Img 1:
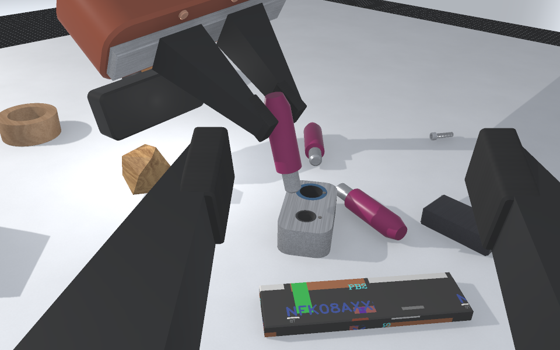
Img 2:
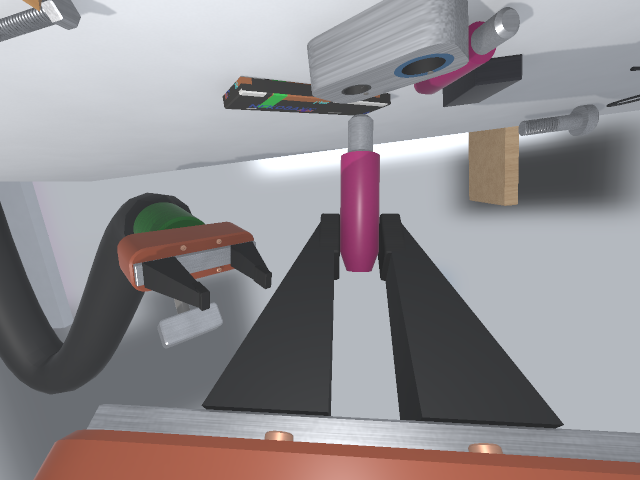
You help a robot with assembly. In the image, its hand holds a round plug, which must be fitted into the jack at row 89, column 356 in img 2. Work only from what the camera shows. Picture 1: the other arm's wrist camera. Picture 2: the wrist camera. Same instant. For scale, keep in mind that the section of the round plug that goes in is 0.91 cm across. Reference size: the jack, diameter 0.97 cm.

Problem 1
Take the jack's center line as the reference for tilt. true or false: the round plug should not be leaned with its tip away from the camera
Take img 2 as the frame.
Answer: true
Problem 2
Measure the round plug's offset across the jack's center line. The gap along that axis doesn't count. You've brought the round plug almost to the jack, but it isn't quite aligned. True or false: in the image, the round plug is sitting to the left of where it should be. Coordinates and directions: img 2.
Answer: False
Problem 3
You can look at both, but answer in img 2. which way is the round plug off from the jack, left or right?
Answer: right
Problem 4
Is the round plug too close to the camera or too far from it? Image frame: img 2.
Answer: Too close
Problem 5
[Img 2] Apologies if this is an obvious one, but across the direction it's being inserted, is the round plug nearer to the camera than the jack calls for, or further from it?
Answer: nearer
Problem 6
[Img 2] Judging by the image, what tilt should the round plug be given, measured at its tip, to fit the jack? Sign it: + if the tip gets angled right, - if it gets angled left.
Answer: -5°
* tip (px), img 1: (293, 190)
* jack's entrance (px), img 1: (305, 216)
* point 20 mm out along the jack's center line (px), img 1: (307, 184)
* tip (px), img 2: (360, 117)
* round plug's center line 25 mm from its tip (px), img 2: (359, 187)
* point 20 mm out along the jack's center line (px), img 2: (360, 143)
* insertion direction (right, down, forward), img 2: [-0.11, -0.98, -0.19]
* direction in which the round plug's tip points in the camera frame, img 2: [0.01, -1.00, -0.01]
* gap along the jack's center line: 0.0123 m
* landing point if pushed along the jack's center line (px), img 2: (357, 81)
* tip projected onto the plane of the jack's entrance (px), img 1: (292, 208)
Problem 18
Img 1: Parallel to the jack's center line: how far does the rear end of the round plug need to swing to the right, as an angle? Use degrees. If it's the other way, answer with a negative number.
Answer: 12
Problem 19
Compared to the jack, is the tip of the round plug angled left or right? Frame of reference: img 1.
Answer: Right.
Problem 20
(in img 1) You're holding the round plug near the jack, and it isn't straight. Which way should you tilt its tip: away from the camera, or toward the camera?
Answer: away
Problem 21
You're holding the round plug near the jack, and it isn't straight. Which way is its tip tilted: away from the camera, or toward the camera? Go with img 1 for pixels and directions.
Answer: toward
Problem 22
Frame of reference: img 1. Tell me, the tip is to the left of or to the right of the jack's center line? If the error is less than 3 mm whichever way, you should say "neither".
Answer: left
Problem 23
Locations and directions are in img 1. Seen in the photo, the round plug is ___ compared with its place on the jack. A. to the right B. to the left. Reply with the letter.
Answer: B
